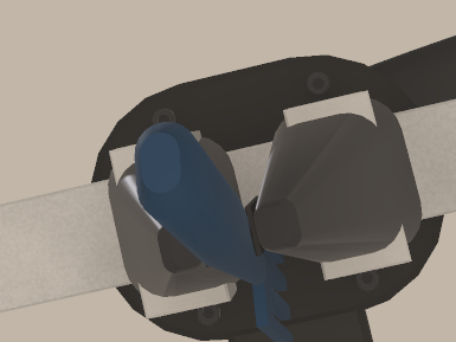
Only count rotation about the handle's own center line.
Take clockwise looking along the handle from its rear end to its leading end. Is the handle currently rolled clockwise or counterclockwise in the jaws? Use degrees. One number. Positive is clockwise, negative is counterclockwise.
-6
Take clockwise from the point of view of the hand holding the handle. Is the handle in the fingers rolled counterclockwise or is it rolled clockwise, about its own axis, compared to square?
counterclockwise
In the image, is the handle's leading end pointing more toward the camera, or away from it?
toward
